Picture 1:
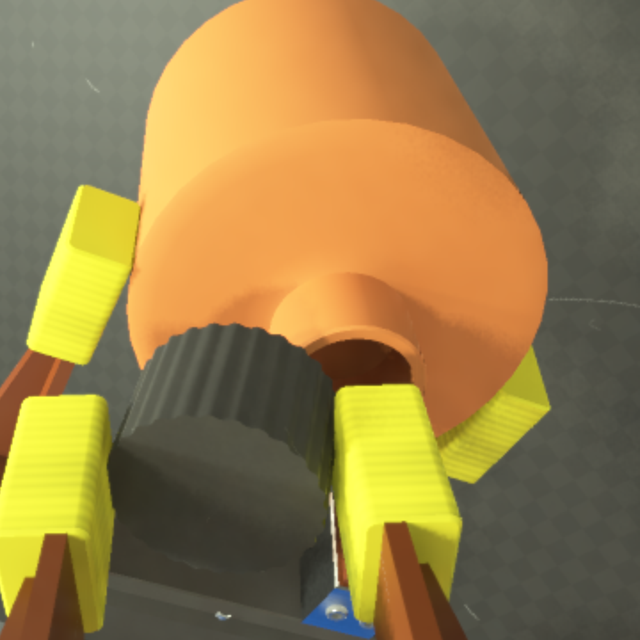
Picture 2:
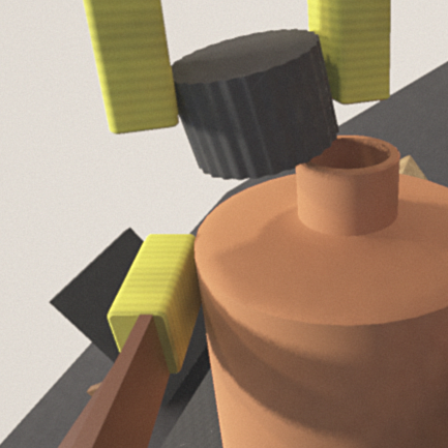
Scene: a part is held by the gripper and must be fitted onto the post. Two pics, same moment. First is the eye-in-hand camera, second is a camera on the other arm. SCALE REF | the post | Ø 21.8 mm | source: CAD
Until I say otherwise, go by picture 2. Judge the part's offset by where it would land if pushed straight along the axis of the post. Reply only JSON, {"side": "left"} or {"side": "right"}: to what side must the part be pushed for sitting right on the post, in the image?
{"side": "right"}
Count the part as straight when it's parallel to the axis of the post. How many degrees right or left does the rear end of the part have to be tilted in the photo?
11° right.
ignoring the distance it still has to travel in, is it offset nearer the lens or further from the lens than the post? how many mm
nearer the lens, 4.3 mm
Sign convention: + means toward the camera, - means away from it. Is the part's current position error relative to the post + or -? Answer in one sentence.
The error is +.
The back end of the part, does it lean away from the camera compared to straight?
No
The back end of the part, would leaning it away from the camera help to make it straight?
Yes
